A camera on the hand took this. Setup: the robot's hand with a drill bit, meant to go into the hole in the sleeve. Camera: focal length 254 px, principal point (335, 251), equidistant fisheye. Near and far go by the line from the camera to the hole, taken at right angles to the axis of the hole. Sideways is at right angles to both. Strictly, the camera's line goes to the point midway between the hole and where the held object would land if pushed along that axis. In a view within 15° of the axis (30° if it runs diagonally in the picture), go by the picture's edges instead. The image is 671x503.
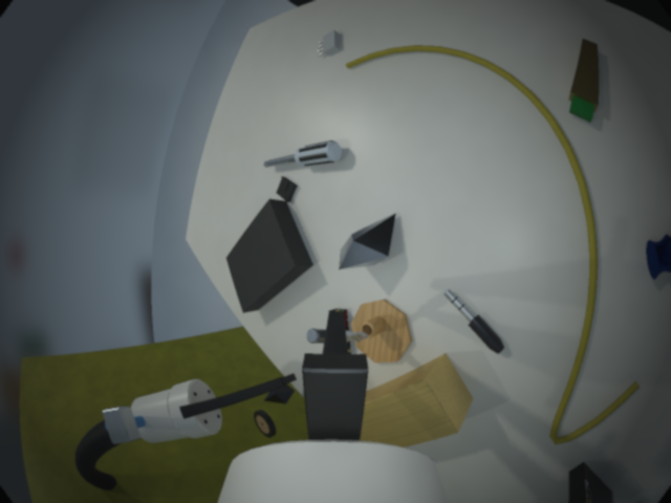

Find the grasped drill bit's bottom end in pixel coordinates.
(363, 337)
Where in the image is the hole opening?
(367, 330)
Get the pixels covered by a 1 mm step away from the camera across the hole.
1.0
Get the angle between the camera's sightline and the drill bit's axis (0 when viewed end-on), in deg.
23°
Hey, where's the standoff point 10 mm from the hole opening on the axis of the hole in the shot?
(359, 333)
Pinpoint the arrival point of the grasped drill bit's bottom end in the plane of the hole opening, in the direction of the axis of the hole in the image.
(367, 335)
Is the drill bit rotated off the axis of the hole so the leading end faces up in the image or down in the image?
down
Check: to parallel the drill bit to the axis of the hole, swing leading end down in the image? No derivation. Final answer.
no
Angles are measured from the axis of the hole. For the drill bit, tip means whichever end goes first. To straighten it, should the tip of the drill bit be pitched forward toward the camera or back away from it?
The tip should be pitched forward toward the camera.
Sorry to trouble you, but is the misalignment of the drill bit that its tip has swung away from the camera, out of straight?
Yes
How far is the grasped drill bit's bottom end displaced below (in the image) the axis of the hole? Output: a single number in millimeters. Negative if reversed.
4
